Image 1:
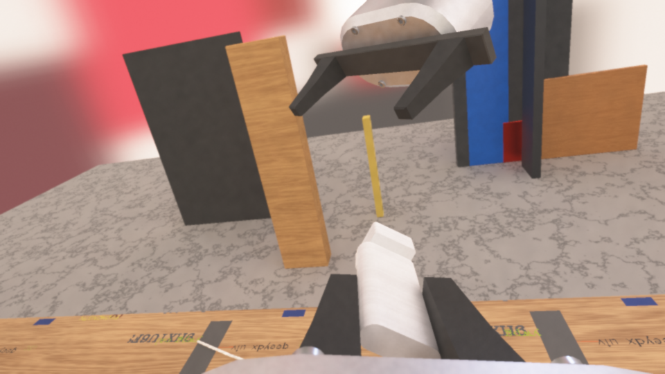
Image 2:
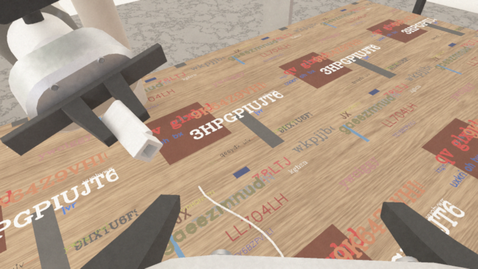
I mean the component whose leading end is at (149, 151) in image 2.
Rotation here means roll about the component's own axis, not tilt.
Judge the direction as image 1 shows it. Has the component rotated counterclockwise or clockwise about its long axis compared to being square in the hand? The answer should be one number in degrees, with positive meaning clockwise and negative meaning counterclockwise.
25
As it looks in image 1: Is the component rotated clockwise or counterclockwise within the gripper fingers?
clockwise
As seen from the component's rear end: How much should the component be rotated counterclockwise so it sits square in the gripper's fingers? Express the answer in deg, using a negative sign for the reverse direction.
25
